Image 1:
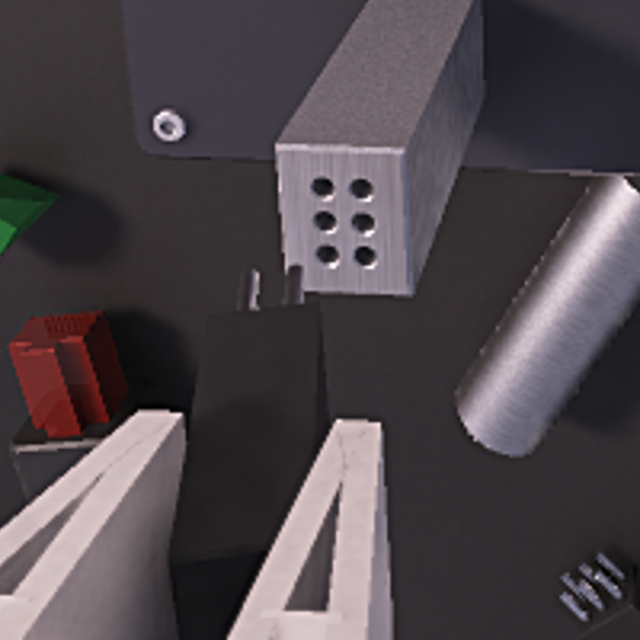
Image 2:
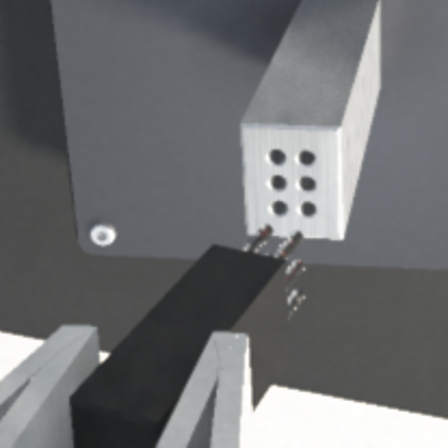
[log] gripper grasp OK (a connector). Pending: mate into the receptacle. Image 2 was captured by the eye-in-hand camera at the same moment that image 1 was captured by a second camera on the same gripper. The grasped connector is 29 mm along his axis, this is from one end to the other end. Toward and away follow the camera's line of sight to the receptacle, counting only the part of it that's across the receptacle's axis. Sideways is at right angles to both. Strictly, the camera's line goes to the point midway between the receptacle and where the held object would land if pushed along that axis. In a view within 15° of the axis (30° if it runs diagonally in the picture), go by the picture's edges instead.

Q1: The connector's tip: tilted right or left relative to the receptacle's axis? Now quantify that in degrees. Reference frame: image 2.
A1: 14.7° right
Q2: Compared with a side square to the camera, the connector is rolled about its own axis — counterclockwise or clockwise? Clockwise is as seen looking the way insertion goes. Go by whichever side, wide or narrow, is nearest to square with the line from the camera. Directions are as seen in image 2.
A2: Counterclockwise
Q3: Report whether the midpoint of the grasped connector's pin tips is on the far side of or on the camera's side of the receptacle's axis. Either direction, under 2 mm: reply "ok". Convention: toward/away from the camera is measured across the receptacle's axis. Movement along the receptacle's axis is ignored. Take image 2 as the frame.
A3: ok
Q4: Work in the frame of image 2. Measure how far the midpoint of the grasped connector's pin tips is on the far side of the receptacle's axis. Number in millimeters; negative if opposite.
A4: 0.0
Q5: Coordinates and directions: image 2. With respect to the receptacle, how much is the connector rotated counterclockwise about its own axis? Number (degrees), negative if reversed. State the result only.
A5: 0.0
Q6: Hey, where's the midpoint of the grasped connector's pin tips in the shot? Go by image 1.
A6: [276, 310]
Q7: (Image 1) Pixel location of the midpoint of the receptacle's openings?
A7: [344, 223]
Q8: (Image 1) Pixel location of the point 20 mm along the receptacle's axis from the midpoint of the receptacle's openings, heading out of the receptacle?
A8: [272, 370]
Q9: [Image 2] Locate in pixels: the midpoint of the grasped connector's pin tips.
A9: [283, 261]
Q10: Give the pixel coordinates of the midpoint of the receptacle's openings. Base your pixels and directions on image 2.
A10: [292, 184]
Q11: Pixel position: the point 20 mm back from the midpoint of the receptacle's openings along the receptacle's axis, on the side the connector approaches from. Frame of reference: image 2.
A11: [251, 297]
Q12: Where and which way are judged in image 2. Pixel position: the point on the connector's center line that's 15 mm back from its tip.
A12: [208, 355]
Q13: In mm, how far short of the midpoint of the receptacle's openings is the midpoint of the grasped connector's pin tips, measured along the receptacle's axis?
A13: 13.6 mm
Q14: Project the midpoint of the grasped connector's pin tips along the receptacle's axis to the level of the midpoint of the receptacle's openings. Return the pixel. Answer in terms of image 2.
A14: [307, 189]
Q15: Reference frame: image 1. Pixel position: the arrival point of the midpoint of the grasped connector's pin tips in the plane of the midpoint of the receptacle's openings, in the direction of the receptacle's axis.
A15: [324, 216]
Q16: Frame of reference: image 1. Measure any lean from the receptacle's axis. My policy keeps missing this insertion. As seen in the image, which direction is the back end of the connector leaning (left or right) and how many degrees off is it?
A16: Right, 14.2 degrees
